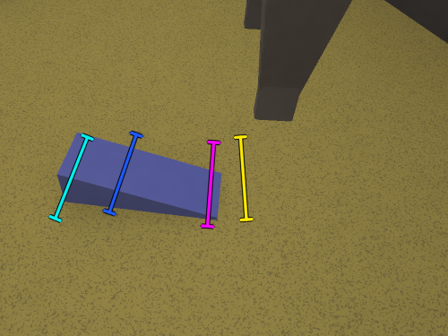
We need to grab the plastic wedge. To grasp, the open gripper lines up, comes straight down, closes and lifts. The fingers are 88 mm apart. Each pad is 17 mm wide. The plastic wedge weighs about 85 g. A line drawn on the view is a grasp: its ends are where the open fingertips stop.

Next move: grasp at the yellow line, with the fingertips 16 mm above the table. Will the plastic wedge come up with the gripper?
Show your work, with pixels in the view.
Open fingertips: (246, 219) and (240, 137)
Way in: clear.
Between the pads: nothing. They close 62 mm to the side of it.
Answer: No
